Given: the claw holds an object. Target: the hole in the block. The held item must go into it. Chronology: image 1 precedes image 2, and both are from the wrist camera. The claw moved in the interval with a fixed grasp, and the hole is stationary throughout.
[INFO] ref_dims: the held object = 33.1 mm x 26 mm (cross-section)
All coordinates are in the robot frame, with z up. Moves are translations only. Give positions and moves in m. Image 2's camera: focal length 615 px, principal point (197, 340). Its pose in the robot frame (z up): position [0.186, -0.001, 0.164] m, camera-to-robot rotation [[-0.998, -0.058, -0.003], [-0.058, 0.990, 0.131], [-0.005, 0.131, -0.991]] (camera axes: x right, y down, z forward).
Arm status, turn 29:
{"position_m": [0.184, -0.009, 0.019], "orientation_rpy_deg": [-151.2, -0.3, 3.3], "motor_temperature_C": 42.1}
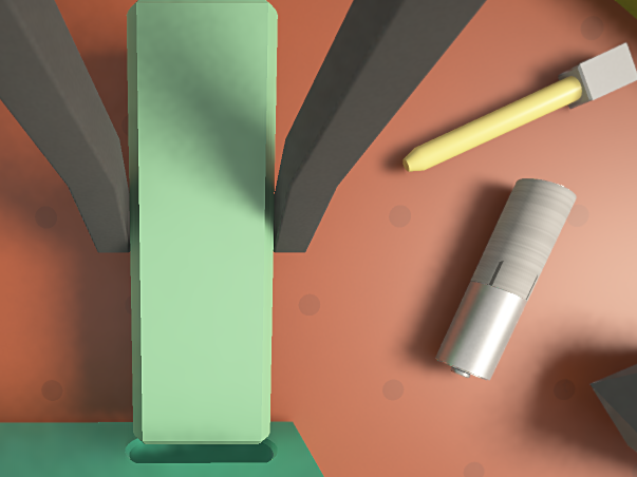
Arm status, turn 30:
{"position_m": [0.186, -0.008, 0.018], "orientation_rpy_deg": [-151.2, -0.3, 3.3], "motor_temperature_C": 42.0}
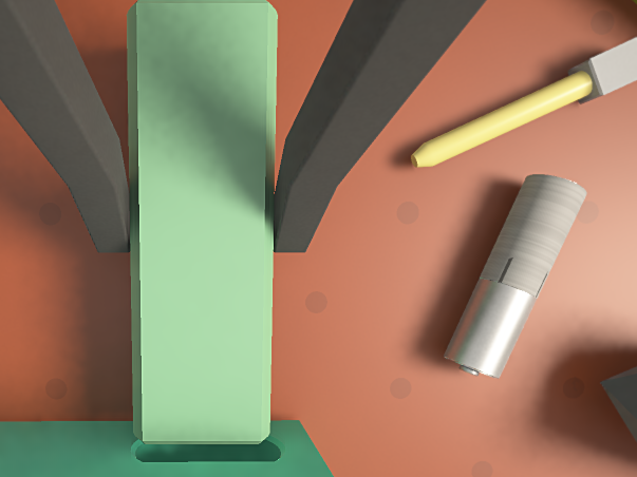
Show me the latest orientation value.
[-151.2, -0.3, 3.3]
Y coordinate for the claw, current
-0.008 m
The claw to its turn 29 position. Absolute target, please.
[0.184, -0.009, 0.019]
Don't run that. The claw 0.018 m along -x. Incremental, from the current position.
[-0.018, 0.000, 0.000]
